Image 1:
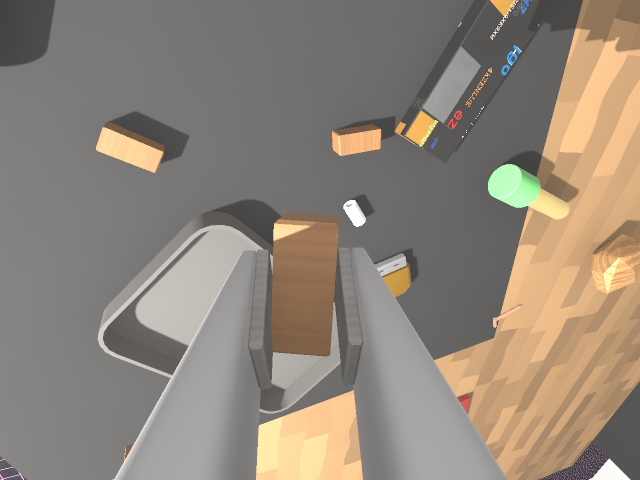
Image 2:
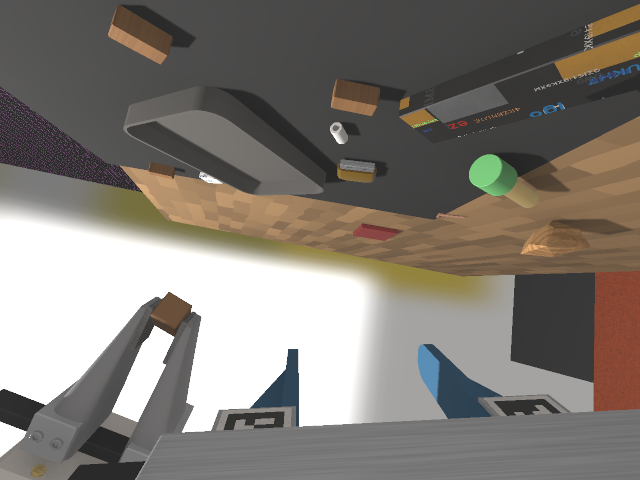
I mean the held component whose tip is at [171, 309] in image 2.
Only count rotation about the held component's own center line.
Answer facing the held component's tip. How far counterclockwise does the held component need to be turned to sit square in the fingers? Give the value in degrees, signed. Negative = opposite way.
6
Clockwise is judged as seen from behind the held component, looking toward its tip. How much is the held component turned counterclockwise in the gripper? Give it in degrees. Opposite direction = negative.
6
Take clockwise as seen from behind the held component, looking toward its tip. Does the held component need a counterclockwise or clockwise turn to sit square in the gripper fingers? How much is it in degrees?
6° clockwise
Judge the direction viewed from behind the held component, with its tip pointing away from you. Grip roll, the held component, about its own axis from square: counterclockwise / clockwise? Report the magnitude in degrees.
6° counterclockwise
